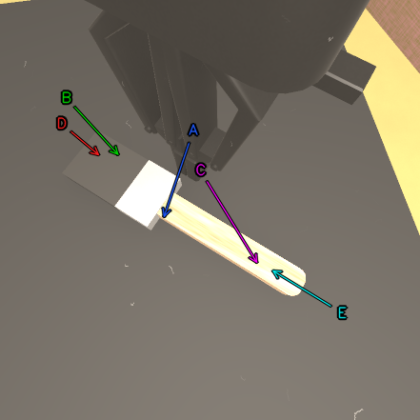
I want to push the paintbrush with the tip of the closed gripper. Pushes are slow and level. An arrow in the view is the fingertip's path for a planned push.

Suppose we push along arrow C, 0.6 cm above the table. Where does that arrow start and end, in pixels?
From (206, 181) to (256, 262)

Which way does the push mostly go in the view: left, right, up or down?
down

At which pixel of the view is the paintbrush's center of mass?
(167, 205)

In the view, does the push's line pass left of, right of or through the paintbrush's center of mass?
Right of it

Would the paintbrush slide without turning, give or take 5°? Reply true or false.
false
